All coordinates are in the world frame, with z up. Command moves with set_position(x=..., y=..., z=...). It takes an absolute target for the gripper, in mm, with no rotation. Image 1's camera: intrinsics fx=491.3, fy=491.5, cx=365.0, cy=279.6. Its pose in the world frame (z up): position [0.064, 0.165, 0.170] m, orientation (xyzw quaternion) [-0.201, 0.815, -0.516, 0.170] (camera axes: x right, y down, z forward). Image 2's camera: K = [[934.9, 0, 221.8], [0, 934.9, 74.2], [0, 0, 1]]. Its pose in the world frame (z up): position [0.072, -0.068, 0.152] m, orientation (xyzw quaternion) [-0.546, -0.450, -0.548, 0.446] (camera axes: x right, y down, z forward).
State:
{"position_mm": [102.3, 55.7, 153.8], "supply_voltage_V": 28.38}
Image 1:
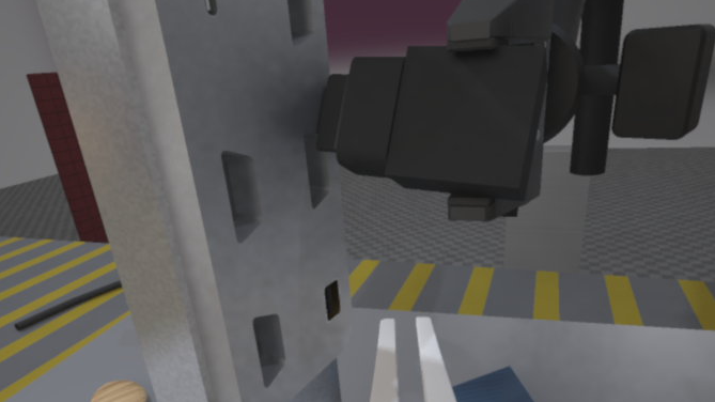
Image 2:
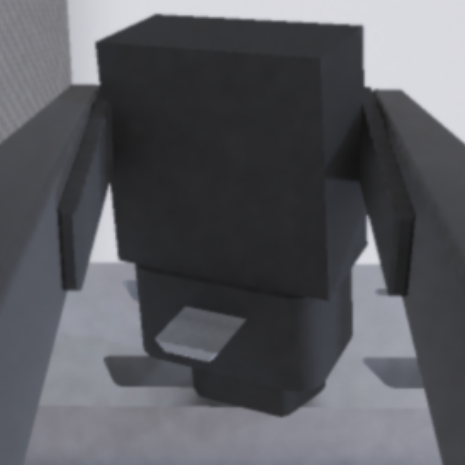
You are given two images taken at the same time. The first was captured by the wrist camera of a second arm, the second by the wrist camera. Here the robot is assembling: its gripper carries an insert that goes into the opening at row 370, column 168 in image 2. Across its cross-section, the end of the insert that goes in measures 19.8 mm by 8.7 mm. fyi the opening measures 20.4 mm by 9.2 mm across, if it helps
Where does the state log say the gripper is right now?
[102.3, 55.7, 153.8]
